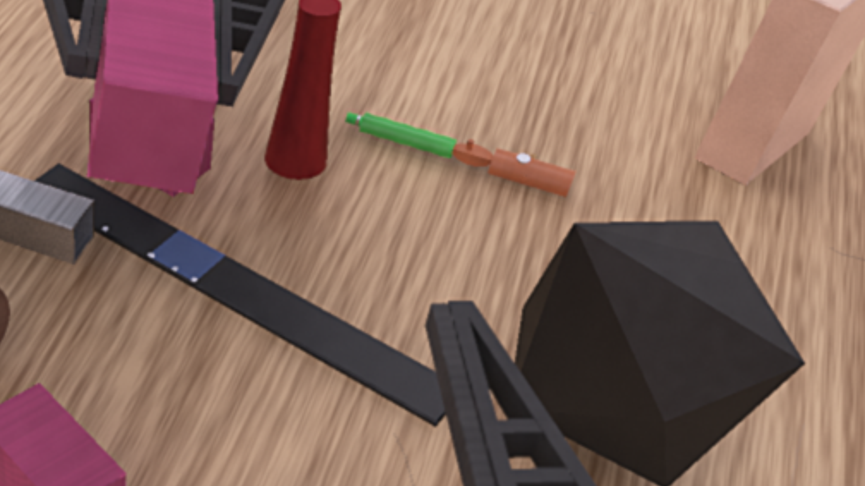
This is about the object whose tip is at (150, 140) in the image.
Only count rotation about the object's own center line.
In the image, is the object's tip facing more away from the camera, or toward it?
toward
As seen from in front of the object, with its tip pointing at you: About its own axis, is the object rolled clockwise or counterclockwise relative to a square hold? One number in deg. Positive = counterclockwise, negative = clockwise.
0
